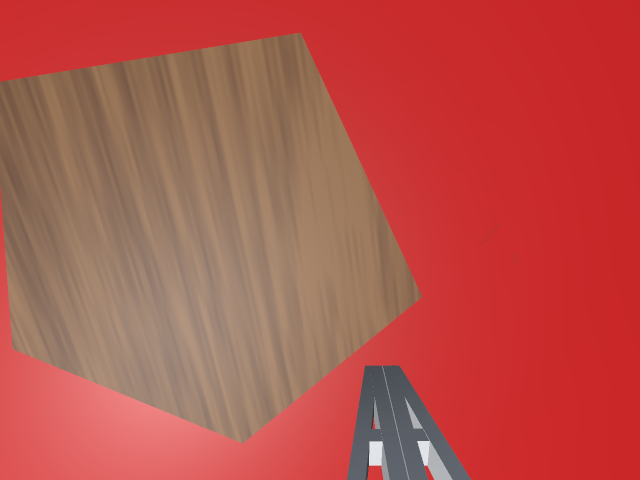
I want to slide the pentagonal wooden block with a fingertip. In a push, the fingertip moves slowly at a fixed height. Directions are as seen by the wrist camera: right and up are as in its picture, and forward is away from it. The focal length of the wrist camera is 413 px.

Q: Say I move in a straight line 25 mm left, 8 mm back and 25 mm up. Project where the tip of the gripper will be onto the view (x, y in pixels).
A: [286, 284]

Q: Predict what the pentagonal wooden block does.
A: It slides along with almost no turn.

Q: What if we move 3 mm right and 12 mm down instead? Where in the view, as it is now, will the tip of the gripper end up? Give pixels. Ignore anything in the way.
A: [392, 421]
